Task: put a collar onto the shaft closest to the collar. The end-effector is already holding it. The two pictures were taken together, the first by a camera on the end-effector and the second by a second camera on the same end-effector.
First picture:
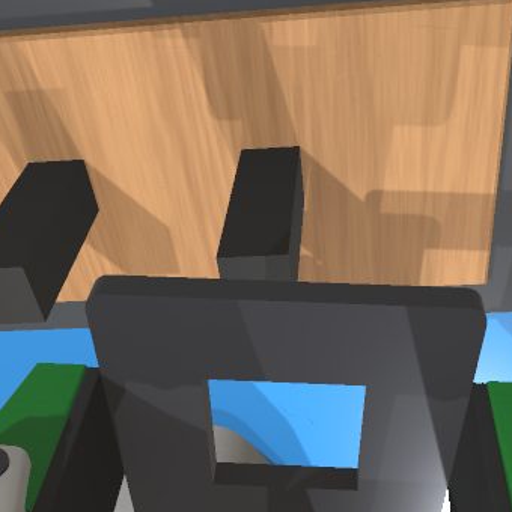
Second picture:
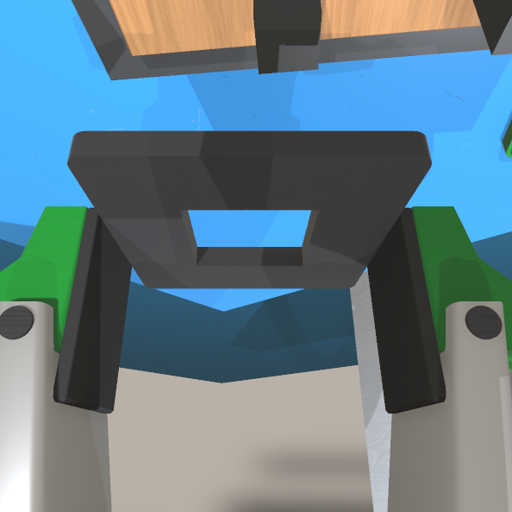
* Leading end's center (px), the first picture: (286, 416)
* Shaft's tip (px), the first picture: (256, 286)
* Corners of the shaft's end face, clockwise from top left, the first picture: (215, 258), (288, 254), (294, 312), (227, 315)
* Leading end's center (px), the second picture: (249, 220)
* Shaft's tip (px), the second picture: (287, 45)
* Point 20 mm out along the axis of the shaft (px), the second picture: (291, 119)
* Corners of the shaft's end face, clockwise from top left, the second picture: (253, 18), (321, 12), (318, 69), (258, 74)
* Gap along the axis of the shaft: 38.6 mm
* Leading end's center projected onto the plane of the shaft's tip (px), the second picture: (249, 68)
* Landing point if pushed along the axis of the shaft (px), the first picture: (299, 262)

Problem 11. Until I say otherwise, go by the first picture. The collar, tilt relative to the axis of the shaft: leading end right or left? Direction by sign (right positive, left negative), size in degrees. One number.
0

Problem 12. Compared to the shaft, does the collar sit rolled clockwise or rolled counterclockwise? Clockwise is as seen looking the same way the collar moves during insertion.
Clockwise

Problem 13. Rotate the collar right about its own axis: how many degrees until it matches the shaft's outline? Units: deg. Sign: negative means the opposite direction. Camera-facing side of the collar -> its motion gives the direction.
-6

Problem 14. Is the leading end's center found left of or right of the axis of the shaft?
Right

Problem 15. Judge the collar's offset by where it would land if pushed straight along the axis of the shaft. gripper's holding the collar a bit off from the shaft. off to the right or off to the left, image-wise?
to the right

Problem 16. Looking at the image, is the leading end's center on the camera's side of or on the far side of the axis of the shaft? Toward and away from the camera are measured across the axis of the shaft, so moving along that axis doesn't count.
Camera's side

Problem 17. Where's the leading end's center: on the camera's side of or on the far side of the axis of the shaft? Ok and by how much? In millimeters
Camera's side, 6.5 mm

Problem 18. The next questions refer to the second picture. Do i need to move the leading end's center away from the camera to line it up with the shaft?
No
